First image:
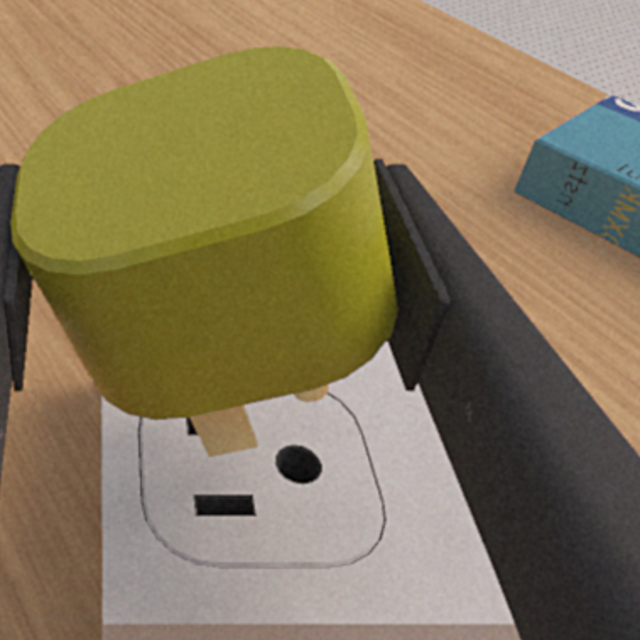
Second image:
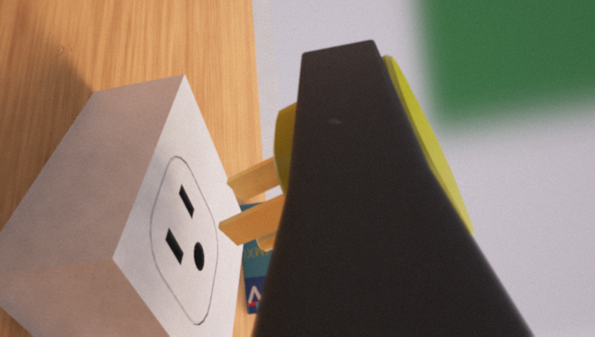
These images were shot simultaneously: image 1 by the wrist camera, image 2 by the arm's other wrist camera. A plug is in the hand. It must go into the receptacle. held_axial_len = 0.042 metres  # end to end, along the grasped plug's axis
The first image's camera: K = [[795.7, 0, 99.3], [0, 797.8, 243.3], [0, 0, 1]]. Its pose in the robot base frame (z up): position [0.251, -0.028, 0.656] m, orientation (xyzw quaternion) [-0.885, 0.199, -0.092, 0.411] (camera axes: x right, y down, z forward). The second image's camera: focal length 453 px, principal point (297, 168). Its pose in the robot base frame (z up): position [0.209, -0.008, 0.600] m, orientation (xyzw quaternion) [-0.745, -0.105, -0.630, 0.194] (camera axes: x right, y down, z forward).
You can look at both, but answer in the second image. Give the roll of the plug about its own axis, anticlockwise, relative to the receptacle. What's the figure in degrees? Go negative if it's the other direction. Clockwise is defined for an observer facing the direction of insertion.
0

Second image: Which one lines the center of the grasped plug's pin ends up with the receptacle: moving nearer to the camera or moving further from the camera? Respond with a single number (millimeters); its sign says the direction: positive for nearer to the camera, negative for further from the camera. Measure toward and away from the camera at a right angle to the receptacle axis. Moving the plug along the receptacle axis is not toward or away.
1

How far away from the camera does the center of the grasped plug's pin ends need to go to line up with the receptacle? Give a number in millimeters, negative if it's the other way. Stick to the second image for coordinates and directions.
-1

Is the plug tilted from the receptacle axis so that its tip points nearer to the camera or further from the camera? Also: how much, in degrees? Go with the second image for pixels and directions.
further, 15°

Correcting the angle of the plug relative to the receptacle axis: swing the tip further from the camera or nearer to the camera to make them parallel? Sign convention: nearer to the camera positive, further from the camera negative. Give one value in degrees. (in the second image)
15

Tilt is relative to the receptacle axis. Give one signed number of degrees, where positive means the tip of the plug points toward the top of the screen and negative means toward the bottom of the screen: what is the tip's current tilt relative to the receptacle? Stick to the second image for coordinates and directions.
-13

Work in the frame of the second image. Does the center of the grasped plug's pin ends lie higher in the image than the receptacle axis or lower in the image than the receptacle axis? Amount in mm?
higher, 1 mm

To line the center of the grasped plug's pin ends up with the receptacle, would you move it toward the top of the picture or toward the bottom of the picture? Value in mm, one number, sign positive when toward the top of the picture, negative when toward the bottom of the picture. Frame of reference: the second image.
-1

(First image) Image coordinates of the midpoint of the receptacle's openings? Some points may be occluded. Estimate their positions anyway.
(256, 464)

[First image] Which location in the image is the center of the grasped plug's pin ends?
(265, 399)

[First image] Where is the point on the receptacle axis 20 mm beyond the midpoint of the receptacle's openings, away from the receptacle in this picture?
(276, 367)

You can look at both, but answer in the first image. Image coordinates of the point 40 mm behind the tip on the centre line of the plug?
(179, 159)

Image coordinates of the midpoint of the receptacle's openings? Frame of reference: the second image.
(189, 239)

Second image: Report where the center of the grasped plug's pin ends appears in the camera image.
(245, 226)

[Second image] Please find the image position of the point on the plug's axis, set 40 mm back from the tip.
(422, 149)

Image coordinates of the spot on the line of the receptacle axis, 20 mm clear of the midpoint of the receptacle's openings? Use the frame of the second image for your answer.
(280, 226)

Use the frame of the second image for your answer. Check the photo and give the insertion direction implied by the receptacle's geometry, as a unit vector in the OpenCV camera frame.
[-0.98, 0.16, 0.13]

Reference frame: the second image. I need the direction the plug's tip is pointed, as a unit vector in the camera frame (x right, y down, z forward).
[-0.85, 0.40, 0.35]

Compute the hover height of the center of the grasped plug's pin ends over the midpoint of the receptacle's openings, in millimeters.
12 mm

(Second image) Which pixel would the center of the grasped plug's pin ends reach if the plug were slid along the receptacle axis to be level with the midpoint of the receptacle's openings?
(190, 233)

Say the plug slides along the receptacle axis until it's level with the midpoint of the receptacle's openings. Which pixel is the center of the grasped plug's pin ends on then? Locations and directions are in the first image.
(253, 455)

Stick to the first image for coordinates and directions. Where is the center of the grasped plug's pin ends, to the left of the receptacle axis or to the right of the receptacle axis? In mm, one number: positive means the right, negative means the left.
-1
